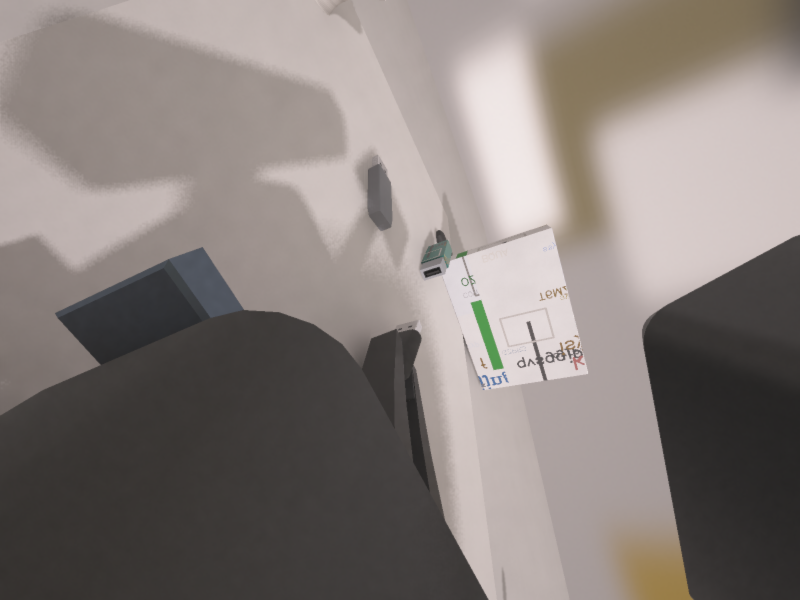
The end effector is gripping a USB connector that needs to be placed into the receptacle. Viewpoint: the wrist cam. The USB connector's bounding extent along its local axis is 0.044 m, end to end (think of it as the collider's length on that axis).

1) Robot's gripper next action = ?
Swing the USB connector's back end 3° to the far side, pivoting on its leading end. Move the USB connector 2 mm right and 3 mm to the far side. Then slide it straight in.

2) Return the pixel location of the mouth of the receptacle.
x=432, y=272

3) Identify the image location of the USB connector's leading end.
x=409, y=326

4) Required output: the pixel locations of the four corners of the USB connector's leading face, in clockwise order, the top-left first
x=396, y=325, x=419, y=319, x=422, y=327, x=399, y=333

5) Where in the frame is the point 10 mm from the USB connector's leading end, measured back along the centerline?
x=404, y=336

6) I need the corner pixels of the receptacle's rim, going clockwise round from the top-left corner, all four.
x=422, y=271, x=439, y=266, x=442, y=272, x=425, y=278

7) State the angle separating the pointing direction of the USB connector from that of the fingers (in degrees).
15°

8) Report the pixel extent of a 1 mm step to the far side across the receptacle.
1.3

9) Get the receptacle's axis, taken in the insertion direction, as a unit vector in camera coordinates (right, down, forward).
[0.23, -0.45, 0.86]

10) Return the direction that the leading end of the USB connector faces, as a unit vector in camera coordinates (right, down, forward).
[0.25, -0.40, 0.88]

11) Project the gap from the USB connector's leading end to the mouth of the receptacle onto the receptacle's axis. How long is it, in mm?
80 mm

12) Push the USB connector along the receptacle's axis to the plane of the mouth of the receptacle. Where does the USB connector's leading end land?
x=430, y=267
